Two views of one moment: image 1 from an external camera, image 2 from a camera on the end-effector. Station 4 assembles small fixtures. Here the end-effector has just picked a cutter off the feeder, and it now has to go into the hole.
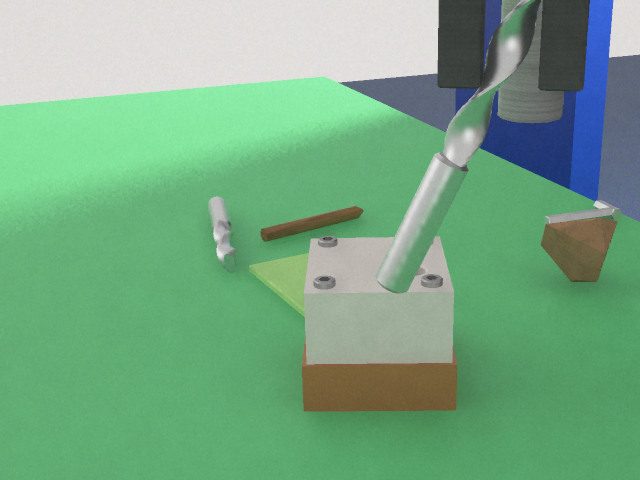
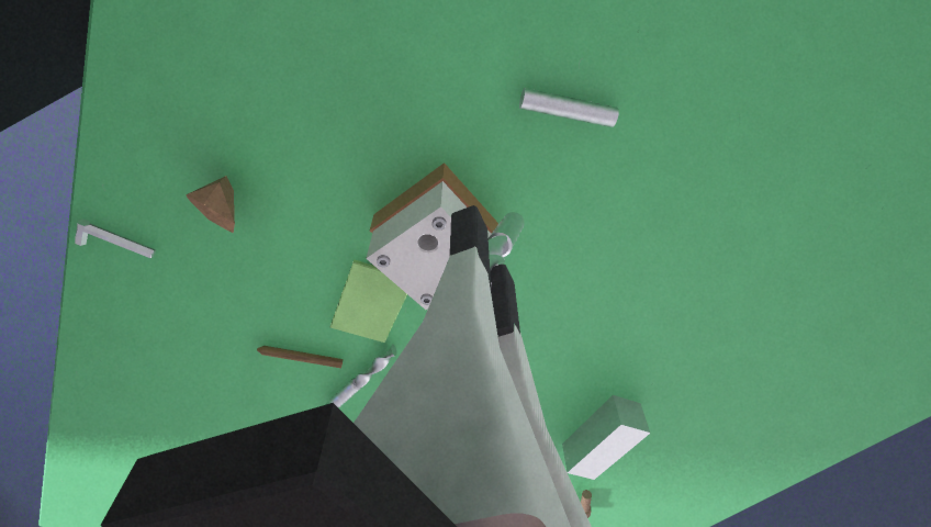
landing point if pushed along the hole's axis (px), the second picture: (511, 206)
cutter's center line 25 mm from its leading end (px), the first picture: (434, 195)
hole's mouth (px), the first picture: (410, 269)
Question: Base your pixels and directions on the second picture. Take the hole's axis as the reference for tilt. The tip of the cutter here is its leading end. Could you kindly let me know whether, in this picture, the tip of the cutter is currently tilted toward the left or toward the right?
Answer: The tip is tilted toward the right.
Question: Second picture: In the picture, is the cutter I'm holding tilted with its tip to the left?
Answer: No
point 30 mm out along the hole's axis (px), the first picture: (410, 167)
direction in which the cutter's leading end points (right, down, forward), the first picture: [-0.39, 0.85, 0.36]
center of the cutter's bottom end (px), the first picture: (390, 285)
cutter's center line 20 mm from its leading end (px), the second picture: (505, 234)
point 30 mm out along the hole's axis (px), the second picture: (423, 289)
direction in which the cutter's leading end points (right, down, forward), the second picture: [0.23, -0.30, 0.93]
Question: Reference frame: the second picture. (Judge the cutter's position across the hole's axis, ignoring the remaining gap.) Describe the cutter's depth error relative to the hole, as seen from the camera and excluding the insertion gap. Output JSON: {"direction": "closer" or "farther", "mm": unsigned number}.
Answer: {"direction": "closer", "mm": 18.5}
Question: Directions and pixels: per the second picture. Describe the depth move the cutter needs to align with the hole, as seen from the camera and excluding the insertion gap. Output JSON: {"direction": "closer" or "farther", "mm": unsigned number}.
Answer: {"direction": "farther", "mm": 18.5}
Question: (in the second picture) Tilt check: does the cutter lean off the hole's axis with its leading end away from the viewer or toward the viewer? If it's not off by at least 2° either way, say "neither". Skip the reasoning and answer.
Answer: away
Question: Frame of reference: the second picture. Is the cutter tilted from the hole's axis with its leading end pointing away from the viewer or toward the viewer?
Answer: away
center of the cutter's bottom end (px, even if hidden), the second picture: (513, 222)
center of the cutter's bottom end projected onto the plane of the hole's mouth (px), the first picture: (390, 329)
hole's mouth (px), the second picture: (427, 243)
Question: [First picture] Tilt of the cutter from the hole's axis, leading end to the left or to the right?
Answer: left
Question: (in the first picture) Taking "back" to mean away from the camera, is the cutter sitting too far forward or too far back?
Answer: too far forward
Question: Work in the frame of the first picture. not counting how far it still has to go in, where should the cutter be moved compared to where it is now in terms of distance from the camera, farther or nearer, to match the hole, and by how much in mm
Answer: farther, 39.7 mm
